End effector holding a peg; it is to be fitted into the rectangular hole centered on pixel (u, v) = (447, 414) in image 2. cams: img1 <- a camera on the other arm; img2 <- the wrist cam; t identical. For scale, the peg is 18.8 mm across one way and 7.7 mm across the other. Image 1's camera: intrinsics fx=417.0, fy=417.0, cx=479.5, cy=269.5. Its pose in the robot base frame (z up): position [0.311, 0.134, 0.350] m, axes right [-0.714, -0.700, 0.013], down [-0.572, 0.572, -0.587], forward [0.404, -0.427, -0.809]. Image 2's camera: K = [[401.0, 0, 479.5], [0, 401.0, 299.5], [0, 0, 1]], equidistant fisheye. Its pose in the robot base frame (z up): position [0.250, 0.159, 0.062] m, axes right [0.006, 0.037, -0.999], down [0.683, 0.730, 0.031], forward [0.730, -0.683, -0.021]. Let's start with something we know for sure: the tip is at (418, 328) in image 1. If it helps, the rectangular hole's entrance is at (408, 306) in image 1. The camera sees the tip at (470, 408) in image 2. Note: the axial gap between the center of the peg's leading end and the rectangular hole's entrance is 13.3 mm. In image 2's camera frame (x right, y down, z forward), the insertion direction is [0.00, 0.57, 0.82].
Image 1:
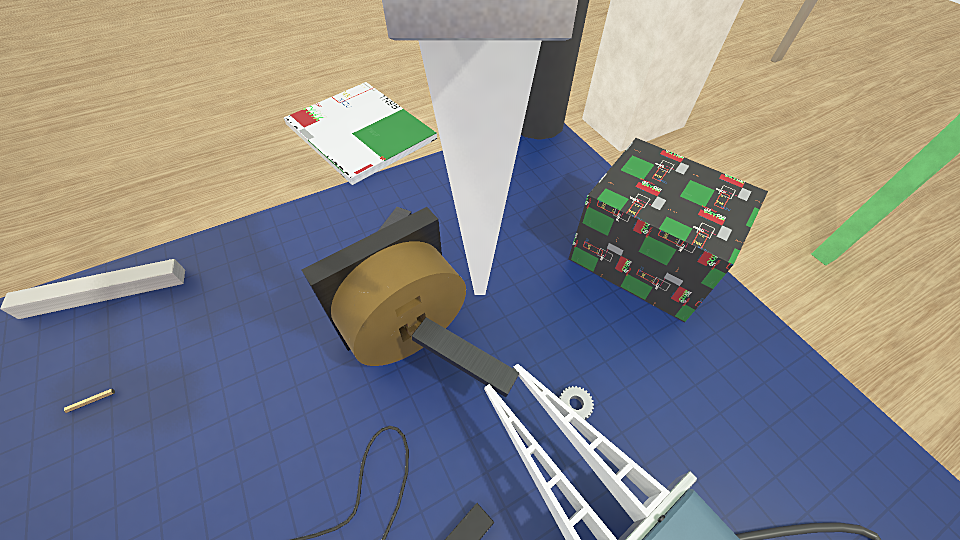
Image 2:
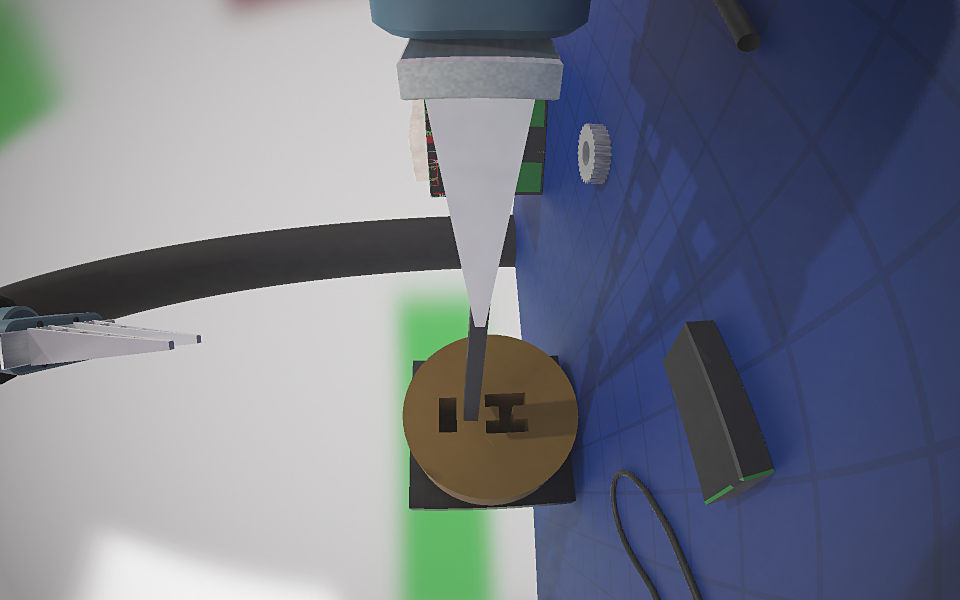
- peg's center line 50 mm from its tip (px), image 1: (474, 361)
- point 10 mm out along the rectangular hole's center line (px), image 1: (415, 315)
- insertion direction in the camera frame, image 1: [-0.60, -0.65, 0.46]
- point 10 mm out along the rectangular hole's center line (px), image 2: (446, 409)
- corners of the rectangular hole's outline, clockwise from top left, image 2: (438, 397), (456, 397), (456, 432), (438, 432)
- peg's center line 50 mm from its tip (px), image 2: (476, 337)
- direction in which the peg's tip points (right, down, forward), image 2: [-0.07, 0.84, 0.54]
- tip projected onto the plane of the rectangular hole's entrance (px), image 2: (471, 416)
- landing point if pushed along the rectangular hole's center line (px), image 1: (409, 316)

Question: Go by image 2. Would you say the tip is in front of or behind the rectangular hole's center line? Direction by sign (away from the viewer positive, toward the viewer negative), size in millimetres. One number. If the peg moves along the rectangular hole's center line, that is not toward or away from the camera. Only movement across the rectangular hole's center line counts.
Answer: -3

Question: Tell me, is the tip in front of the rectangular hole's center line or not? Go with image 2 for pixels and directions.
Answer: yes

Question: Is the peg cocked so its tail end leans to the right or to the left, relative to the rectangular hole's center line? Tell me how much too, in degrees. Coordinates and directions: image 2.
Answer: right, 8 degrees

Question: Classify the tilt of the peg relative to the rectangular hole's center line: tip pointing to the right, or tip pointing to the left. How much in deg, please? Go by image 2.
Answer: left, 8 degrees

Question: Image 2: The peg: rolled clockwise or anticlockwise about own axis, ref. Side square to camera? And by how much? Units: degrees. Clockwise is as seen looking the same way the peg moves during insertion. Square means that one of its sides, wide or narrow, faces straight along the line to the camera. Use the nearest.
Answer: anticlockwise, 4 degrees

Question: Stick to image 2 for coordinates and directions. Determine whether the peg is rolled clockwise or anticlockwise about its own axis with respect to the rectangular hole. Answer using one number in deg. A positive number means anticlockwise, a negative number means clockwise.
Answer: -2

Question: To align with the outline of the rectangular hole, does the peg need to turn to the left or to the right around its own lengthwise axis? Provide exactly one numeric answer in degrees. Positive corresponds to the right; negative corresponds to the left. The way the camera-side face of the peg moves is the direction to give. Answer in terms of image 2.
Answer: +2

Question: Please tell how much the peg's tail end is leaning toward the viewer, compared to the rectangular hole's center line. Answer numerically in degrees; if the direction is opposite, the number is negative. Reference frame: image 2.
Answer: -22

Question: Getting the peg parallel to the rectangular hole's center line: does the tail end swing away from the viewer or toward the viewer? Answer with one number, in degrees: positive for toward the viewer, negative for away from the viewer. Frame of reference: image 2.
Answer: +22

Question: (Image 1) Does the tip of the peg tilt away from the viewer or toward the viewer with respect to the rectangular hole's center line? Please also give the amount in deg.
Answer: toward, 10 degrees
